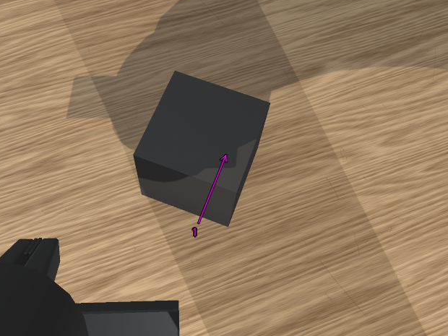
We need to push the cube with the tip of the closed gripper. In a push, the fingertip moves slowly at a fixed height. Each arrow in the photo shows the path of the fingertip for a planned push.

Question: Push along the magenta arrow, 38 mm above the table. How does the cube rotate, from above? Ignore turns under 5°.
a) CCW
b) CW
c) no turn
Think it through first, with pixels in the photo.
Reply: The push goes from (198, 223) to (225, 155).
In the photo, it goes mostly up.
The center of mass is at (202, 151). Projected to the push's height, it's at (202, 146).
The push's line passes right of the center of mass.
Pushing up, right of the center of mass, turns it counterclockwise.
Answer: a
